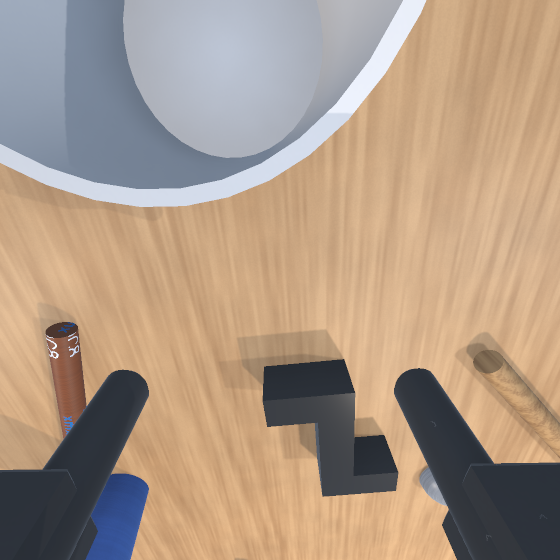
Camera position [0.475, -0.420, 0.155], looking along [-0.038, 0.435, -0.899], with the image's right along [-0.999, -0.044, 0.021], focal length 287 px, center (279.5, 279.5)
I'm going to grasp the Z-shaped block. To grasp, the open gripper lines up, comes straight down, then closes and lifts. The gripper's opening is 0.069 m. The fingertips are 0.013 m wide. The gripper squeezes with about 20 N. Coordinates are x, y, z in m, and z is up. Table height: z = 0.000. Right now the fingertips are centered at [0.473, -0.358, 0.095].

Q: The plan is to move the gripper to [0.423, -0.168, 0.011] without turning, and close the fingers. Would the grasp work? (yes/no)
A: no
